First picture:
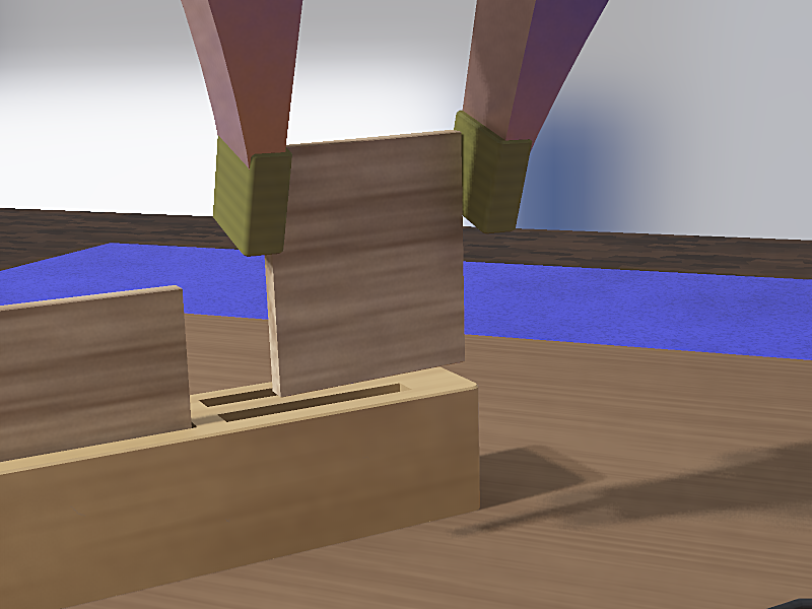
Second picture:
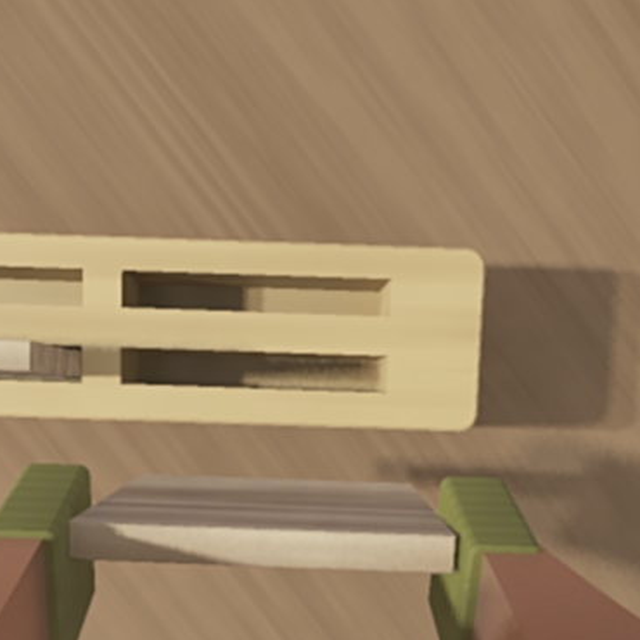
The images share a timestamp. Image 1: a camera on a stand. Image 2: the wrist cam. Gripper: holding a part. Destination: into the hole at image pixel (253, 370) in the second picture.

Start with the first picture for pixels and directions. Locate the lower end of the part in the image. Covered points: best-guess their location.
(372, 376)

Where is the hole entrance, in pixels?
(317, 401)

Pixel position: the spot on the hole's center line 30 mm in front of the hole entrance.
(311, 268)

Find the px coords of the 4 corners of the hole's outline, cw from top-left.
(217, 414), (399, 383), (412, 389), (226, 422)

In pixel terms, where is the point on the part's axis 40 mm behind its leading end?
(364, 185)

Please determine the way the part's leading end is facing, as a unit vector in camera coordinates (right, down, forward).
[0.03, 0.97, 0.26]

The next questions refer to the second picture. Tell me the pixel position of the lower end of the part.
(275, 491)

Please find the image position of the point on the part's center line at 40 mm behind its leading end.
(264, 534)

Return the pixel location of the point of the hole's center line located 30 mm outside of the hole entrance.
(247, 362)

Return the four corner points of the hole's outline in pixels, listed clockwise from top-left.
(120, 346), (388, 355), (386, 393), (119, 384)

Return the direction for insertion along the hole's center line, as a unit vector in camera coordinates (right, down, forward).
[0.00, -0.11, 0.99]

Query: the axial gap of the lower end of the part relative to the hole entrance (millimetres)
9.8 mm

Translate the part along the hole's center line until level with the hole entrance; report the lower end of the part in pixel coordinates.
(275, 486)

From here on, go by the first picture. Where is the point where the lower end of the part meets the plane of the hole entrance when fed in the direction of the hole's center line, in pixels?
(373, 421)

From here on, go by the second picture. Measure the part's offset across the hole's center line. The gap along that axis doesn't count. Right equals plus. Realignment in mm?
-3.6 mm

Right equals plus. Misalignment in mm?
3.6 mm

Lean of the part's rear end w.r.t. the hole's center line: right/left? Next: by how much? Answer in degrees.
Left, 1 degree

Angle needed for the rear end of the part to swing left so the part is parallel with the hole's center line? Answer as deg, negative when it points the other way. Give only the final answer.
-1

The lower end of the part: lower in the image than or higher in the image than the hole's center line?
Lower

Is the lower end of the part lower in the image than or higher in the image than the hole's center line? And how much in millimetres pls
Lower, 19.5 mm

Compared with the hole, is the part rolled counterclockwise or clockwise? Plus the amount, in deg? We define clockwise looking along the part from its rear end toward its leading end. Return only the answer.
0 degrees

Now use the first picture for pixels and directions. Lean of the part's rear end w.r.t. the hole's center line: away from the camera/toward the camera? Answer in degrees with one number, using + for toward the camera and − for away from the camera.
+2

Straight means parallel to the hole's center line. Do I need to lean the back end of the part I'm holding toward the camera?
No.
